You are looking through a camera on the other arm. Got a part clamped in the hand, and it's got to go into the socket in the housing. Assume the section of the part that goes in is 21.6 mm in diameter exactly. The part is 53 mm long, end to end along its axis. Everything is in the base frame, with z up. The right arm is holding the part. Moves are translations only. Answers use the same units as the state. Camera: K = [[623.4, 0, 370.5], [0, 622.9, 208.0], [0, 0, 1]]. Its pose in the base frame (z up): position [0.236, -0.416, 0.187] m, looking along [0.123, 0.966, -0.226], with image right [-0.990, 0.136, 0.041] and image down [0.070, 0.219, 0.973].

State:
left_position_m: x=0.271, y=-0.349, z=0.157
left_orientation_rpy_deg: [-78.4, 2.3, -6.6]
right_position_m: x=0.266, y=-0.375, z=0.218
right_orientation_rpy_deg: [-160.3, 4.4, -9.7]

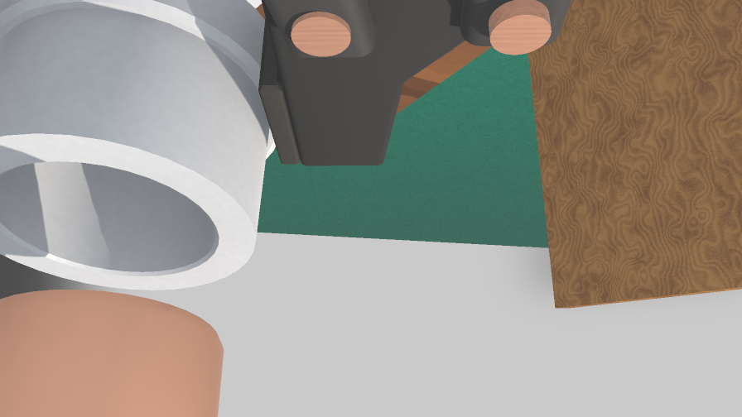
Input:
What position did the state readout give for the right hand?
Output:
x=0.266, y=-0.375, z=0.218
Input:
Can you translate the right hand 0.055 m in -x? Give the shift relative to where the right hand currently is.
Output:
x=-0.055, y=0.000, z=0.000
